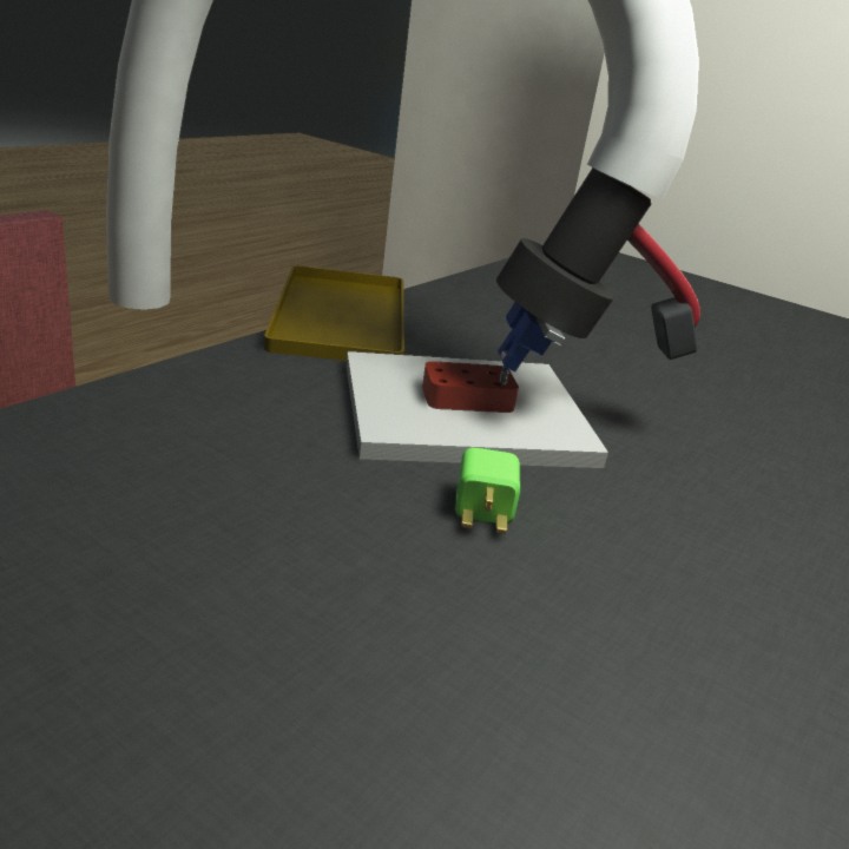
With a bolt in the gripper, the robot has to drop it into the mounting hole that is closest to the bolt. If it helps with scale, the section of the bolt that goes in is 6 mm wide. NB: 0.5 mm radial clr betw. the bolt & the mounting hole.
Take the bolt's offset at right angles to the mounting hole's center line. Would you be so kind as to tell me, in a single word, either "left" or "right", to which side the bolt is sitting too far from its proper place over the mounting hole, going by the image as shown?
right

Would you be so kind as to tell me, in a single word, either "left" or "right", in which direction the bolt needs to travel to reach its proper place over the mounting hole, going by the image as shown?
left

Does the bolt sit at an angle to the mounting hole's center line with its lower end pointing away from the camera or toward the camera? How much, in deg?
Hard to tell from this view: probably between 33.0° toward and 7.0° away. A closer look or another angle would help.
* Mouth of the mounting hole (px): (497, 384)
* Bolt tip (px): (503, 382)
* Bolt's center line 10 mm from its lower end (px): (505, 371)
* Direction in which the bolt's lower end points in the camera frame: [-0.13, 0.88, 0.46]
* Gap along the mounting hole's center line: 2.1 mm
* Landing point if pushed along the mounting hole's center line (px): (502, 384)
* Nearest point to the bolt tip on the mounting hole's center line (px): (498, 381)
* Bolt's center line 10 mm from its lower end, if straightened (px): (505, 371)
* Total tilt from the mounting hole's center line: 0.0°
